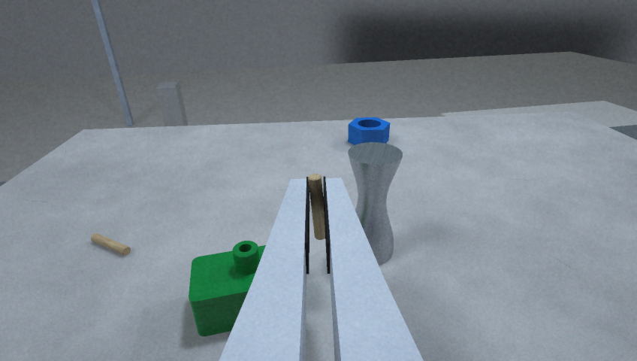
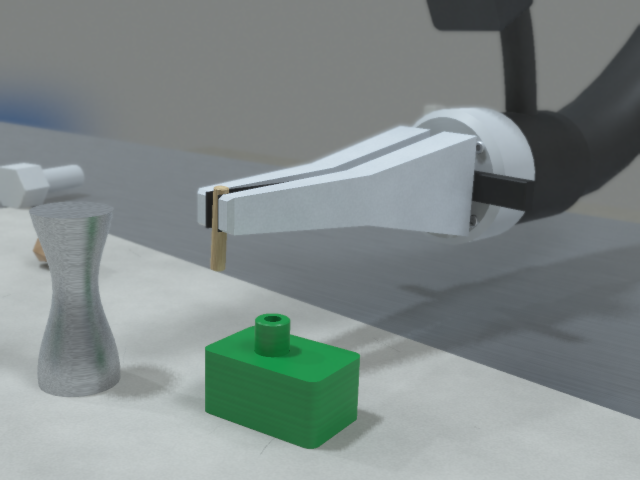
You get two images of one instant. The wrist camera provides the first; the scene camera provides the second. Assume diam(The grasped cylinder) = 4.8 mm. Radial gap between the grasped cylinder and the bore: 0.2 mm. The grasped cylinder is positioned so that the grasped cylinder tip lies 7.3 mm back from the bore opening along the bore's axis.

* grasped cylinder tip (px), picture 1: [320, 236]
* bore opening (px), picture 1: [245, 247]
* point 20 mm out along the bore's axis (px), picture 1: [239, 207]
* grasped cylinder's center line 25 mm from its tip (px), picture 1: [315, 181]
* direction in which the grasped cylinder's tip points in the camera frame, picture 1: [0.08, 0.87, 0.48]
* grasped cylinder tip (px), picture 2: [217, 269]
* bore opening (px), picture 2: [272, 318]
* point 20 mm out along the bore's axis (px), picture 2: [274, 253]
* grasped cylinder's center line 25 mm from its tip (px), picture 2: [220, 193]
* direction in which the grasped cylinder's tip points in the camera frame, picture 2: [-0.08, 0.95, 0.30]
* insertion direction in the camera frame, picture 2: [-0.04, 0.97, 0.25]
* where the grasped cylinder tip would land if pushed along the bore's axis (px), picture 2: [217, 290]
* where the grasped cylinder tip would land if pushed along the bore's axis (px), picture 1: [320, 251]
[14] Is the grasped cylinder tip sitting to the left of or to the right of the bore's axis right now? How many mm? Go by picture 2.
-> left, 16.9 mm
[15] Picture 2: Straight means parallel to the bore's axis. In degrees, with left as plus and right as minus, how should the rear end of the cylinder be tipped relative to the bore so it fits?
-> +2°
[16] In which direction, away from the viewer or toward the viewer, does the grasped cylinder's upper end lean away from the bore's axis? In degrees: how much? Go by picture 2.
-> toward, 3°
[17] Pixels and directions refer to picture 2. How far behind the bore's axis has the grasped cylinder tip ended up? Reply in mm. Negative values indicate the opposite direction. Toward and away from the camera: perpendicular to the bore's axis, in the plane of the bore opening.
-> 26.3
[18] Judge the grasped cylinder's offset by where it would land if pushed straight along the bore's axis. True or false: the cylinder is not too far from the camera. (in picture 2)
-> False
